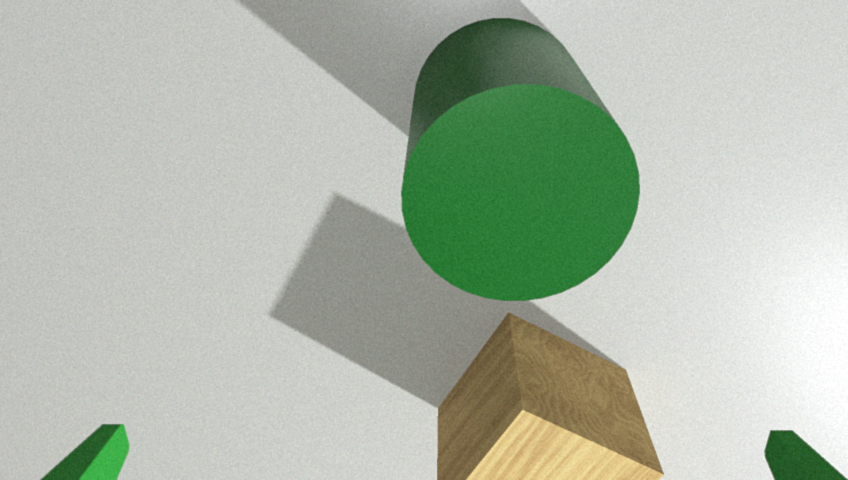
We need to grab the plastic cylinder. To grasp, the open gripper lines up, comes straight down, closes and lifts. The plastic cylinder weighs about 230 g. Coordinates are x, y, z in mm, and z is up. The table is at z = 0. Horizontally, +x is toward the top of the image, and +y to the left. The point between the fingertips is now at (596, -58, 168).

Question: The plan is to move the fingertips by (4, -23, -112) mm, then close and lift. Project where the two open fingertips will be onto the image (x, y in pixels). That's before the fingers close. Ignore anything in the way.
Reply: (348, 158) and (694, 158)

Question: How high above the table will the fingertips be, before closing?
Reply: 56 mm

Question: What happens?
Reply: It's held firmly, and lifts cleanly.

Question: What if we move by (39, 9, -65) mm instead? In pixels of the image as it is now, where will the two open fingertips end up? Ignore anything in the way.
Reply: (169, 85) and (643, 83)

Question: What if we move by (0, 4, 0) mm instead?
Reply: (104, 434) and (743, 440)
